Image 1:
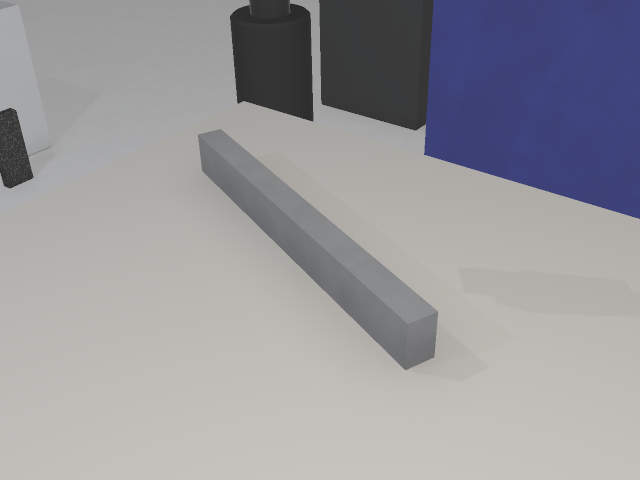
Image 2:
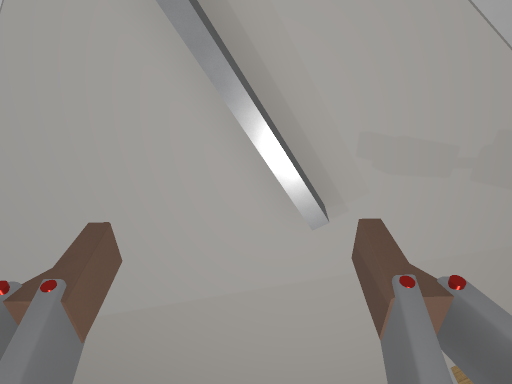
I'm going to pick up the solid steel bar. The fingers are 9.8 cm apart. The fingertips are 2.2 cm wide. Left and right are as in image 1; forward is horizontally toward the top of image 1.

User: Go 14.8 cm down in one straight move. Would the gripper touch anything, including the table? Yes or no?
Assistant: No
